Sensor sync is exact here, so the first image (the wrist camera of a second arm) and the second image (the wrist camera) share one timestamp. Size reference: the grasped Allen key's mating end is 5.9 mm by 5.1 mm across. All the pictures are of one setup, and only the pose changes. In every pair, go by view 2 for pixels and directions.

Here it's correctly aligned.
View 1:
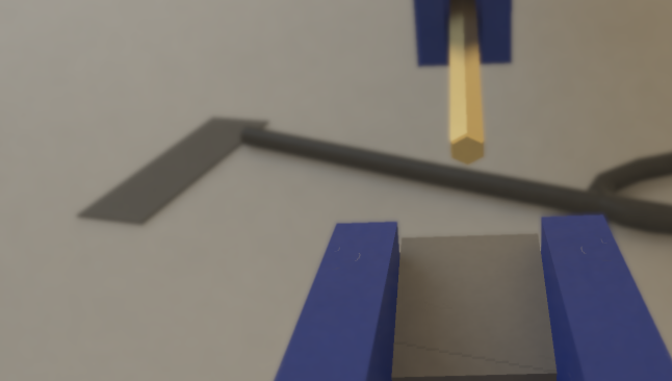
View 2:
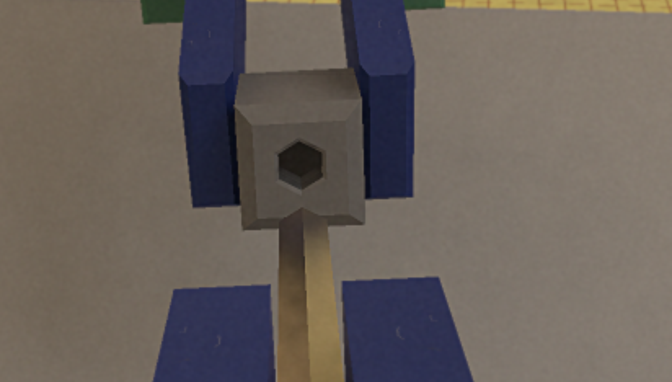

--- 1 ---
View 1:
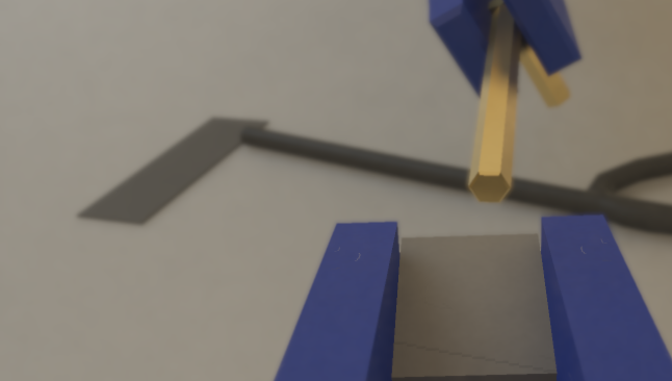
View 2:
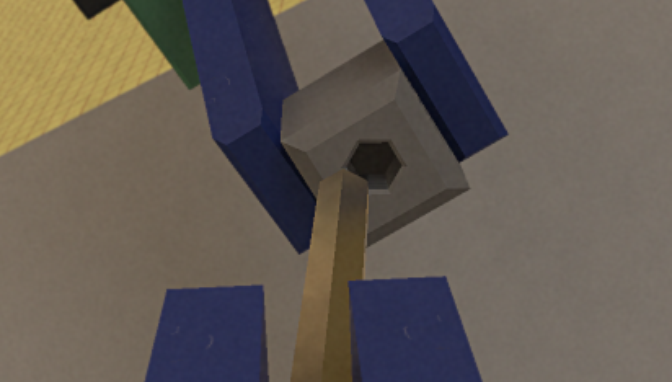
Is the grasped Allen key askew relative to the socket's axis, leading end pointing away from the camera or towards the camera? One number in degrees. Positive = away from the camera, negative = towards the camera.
-4
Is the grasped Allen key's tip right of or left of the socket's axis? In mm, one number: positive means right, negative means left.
-4

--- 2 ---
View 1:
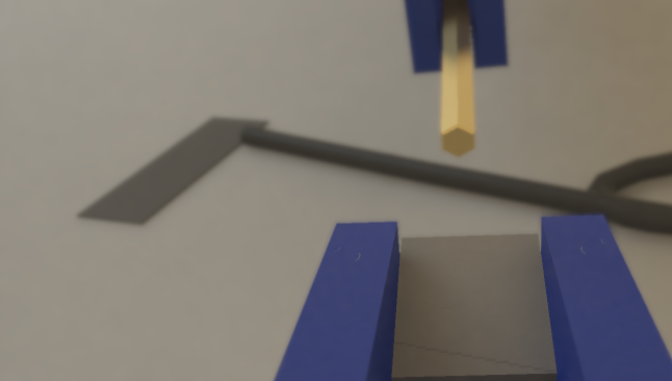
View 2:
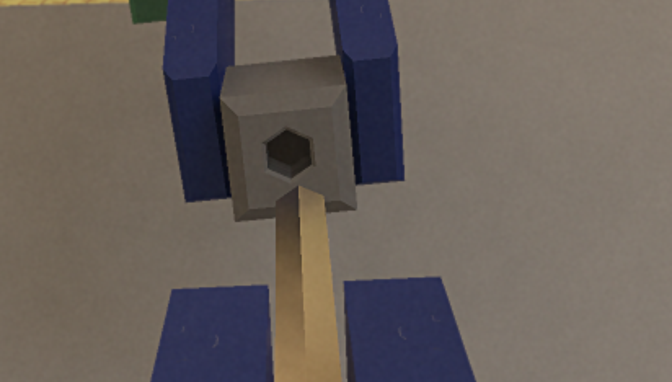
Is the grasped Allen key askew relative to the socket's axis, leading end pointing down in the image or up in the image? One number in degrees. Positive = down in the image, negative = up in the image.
-3
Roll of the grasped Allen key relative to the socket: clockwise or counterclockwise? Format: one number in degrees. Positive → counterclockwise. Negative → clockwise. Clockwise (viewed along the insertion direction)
1
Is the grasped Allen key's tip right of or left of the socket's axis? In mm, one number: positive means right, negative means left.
1
